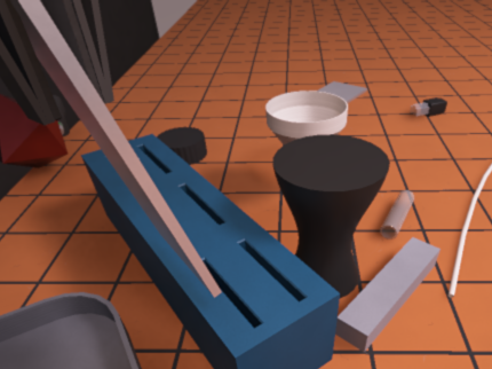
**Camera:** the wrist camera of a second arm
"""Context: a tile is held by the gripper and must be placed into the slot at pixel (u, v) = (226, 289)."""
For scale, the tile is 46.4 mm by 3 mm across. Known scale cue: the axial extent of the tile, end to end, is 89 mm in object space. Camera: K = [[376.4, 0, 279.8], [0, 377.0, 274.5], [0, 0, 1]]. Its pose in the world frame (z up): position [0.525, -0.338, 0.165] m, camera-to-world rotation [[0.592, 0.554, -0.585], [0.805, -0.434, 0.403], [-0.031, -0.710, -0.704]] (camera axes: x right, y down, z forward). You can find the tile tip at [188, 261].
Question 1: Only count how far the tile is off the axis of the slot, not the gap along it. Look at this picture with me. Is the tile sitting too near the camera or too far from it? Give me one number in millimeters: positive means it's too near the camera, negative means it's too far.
+1 mm
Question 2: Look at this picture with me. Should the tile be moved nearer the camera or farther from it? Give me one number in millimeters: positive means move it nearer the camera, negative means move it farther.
-1 mm
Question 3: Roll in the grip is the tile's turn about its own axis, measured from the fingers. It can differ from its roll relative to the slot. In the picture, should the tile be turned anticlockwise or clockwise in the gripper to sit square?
anticlockwise
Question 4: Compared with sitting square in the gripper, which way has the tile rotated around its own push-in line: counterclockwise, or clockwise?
It has rotated clockwise, by 18 degrees.
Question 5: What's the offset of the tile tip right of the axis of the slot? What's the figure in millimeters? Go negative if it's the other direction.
-12
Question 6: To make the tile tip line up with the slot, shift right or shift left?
Right
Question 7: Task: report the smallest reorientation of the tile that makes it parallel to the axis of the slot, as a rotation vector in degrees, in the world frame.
[-13, 3, 0]
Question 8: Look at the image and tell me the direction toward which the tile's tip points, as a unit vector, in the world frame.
[0.05, 0.23, -0.97]
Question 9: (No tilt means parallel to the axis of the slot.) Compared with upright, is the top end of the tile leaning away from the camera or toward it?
toward
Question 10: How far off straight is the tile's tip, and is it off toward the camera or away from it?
2°, away from the camera
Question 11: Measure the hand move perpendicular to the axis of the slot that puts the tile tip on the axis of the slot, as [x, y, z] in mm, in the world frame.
[3.0, 11.8, 0.0]
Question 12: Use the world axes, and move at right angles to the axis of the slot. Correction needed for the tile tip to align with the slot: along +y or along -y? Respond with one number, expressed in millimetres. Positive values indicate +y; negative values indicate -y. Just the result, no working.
12
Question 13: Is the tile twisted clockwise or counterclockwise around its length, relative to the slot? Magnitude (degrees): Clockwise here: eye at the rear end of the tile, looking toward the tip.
0°
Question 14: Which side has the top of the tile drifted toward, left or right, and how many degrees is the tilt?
Left, 14°
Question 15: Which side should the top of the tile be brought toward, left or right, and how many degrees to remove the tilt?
Right, 14°
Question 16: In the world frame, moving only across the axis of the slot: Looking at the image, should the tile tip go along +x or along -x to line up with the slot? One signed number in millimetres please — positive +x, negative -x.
3
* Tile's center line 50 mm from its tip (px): [110, 144]
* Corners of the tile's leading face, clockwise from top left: [160, 235], [167, 231], [222, 292], [214, 297]
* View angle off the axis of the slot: 44°
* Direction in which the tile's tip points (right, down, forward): [0.25, 0.62, 0.75]
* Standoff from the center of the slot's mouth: 21 mm
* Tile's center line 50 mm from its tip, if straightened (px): [152, 130]
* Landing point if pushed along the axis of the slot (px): [198, 298]
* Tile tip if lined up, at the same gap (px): [219, 252]
